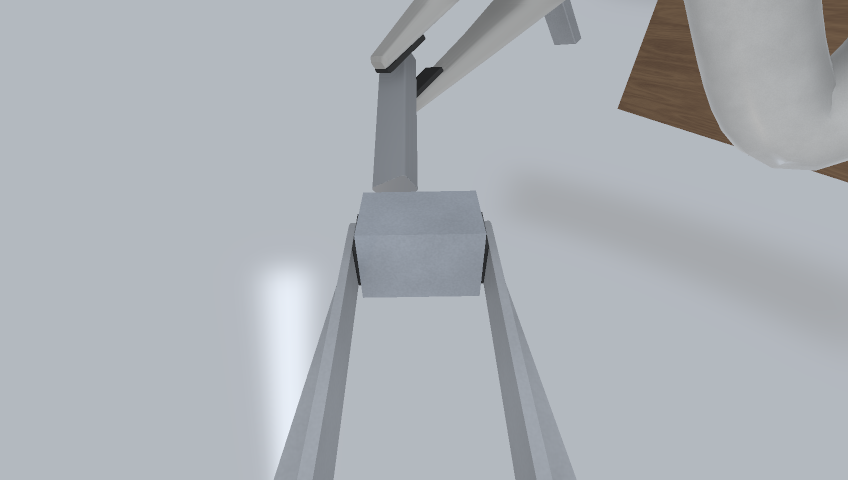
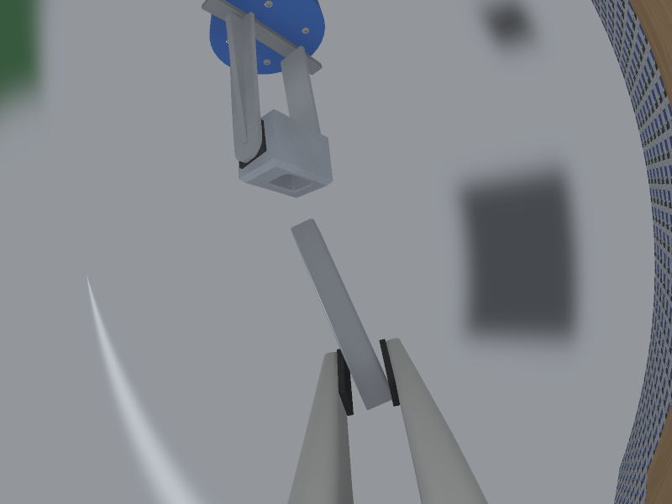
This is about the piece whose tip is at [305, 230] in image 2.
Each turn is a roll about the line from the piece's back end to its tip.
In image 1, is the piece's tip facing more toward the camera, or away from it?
Toward
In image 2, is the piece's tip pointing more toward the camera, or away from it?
Away
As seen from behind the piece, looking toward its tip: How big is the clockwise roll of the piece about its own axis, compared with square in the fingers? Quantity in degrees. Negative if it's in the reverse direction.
-1.3
